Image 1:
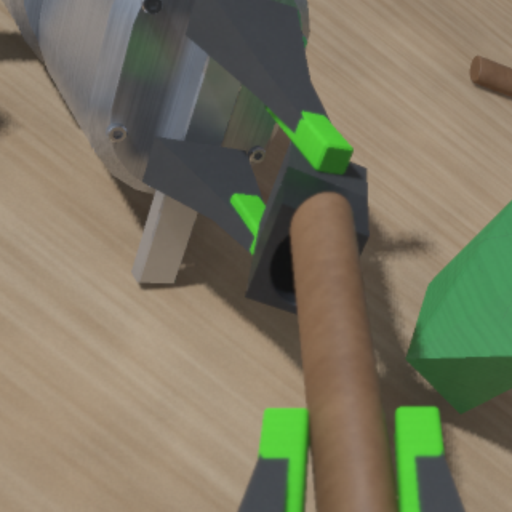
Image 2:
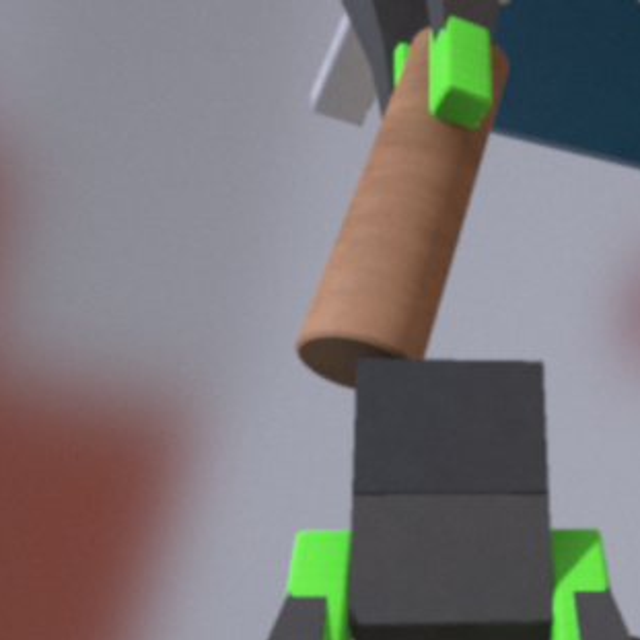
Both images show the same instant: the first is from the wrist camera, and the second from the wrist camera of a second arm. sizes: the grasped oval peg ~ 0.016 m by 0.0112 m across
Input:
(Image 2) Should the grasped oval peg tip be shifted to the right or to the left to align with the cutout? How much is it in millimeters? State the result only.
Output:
right, 12.1 mm
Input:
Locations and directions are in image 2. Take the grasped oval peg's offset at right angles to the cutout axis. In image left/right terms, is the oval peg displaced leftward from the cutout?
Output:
Yes
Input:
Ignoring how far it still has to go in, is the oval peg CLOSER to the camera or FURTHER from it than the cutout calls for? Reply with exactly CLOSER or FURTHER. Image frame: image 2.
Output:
CLOSER
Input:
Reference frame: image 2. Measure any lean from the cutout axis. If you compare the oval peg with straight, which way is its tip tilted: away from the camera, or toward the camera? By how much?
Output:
Toward the camera, 10.9 degrees
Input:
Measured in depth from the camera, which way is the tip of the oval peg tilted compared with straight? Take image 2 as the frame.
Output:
Toward the camera
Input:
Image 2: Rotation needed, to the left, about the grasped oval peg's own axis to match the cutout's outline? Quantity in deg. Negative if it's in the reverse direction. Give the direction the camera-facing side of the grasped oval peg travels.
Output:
3.9
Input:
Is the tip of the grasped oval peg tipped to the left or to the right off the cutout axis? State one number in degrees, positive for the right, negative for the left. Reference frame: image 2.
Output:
-12.2
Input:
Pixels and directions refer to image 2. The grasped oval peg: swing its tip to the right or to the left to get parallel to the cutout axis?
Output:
right
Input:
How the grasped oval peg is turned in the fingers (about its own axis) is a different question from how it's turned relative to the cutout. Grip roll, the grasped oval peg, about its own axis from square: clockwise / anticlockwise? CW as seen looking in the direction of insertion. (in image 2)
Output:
clockwise
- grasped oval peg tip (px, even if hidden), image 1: (321, 223)
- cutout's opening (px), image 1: (306, 267)
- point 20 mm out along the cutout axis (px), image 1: (301, 322)
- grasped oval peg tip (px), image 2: (356, 365)
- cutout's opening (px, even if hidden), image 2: (451, 393)
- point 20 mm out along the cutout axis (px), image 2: (450, 264)
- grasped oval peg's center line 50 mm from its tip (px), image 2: (437, 125)
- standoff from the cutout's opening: 3.3 mm
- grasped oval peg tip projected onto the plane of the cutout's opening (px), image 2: (355, 388)
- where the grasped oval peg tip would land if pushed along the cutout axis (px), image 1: (321, 215)
